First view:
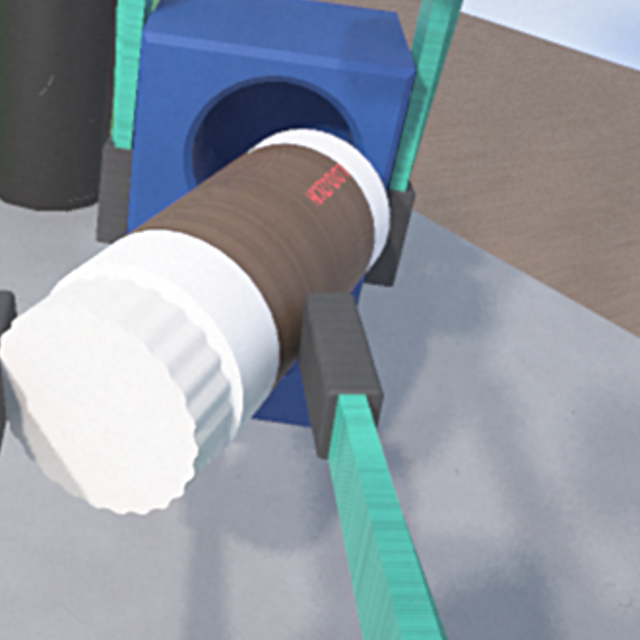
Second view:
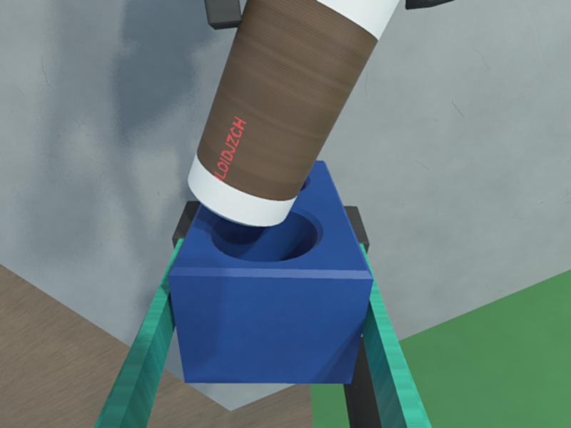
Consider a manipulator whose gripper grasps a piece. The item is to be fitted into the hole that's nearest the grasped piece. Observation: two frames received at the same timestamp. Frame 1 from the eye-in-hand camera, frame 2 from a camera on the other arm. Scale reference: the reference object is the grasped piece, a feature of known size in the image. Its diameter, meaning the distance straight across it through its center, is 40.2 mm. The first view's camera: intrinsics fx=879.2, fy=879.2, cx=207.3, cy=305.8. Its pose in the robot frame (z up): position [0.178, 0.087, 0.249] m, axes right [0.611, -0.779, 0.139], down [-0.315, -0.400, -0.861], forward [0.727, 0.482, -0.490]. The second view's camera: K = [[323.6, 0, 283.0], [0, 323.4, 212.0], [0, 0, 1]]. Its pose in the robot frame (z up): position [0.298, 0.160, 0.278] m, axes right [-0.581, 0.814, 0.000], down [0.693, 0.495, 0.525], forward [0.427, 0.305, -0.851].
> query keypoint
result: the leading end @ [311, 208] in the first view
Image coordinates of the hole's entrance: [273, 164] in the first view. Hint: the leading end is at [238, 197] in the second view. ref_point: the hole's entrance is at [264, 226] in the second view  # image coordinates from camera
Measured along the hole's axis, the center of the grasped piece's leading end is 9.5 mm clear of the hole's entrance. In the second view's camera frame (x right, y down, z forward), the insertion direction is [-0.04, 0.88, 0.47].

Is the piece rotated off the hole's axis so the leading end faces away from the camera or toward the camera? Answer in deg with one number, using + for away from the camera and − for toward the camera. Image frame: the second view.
+3
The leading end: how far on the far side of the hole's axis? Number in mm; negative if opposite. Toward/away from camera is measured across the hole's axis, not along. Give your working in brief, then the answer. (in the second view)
The second view: leading end at [238, 197], hole at [264, 226]
The first view: leading end at [311, 208], hole at [273, 164]
Let g be the gap along the axis, d the offset away from the second view's camera, and s the offset to the right in the second view
s ≈ -10.4 mm
In the second view it looks 11.2 mm out along the axis: 0.86 g + 0.51 d + 0.02 s = 11.2
In the first view it looks 9.9 mm out along the axis: 0.4 g + 0.92 d - 0.01 s = 9.9
Solving: g = 9.4 mm, d = 6.6 mm
Answer: +6.6
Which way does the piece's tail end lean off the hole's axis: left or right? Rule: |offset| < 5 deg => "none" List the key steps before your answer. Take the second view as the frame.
Leading end at [238, 197]
50 mm back along its center line: [291, 71]
If it were straight, that would be at [234, 56]
The difference has a component of 57.6 px right
At about 3.12 px/mm, that's 57.6 / 3.12 = 18.5 mm
Its tail end leans asin(18.5 / 50) = 22° that way, so its leading end points left
Answer: right
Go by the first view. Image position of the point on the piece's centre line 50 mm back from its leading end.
[222, 291]
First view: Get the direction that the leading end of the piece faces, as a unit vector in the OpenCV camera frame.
[0.45, -0.42, 0.78]
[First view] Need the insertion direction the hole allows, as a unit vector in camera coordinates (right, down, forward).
[0.09, -0.54, 0.84]
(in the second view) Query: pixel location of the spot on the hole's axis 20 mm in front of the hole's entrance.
[265, 179]
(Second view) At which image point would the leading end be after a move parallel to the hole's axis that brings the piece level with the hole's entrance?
[238, 218]
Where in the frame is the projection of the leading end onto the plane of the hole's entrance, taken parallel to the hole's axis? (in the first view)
[311, 191]
